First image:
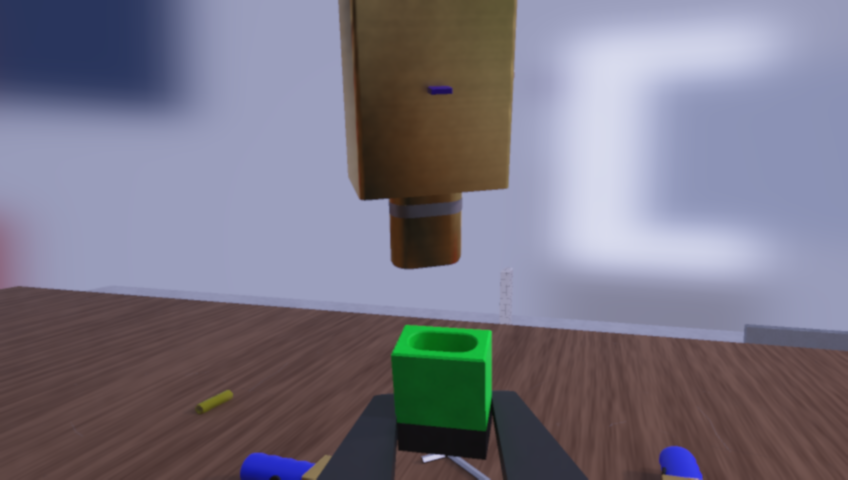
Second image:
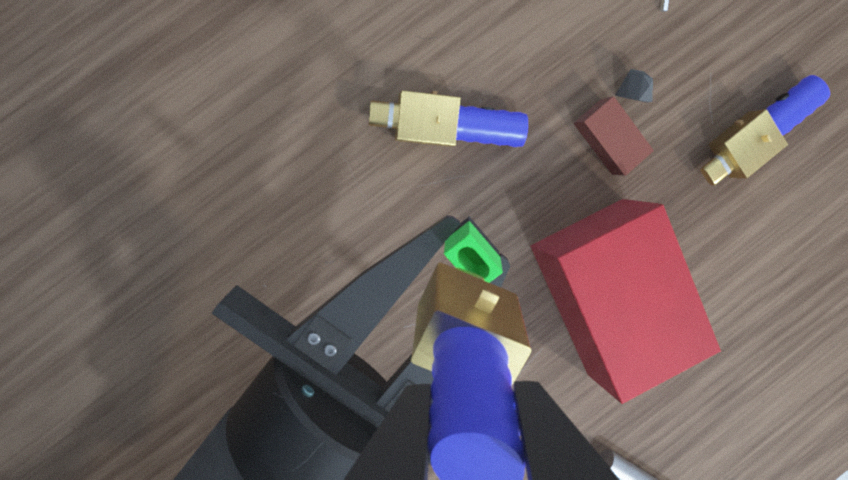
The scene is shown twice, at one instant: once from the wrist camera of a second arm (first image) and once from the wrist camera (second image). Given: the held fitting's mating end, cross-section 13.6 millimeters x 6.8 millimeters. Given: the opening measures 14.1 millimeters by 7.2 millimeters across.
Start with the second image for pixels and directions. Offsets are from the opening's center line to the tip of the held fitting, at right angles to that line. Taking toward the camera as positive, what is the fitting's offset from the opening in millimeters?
0.9 mm

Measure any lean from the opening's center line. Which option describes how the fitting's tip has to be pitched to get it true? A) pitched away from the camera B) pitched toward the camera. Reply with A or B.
A

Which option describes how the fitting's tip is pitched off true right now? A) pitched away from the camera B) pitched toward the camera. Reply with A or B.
B

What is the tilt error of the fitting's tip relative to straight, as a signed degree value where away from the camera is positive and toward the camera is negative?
-2°

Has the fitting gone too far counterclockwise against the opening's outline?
Yes

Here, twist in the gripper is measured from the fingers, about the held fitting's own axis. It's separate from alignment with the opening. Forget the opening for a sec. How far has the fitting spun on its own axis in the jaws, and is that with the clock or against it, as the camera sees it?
27 degrees with the clock

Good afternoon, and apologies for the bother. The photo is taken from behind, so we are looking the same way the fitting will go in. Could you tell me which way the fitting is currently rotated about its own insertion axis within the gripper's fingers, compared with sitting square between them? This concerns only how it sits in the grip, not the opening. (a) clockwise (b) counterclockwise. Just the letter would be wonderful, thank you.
a

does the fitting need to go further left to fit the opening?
no

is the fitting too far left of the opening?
yes
